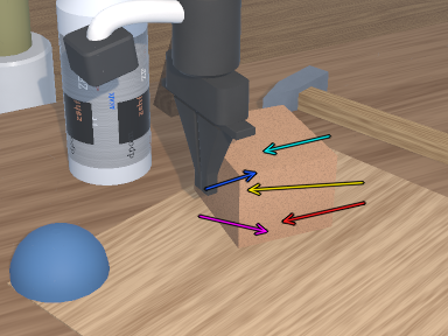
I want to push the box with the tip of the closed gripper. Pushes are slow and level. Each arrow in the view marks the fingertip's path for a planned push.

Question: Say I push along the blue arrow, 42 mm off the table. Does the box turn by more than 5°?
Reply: Yes.
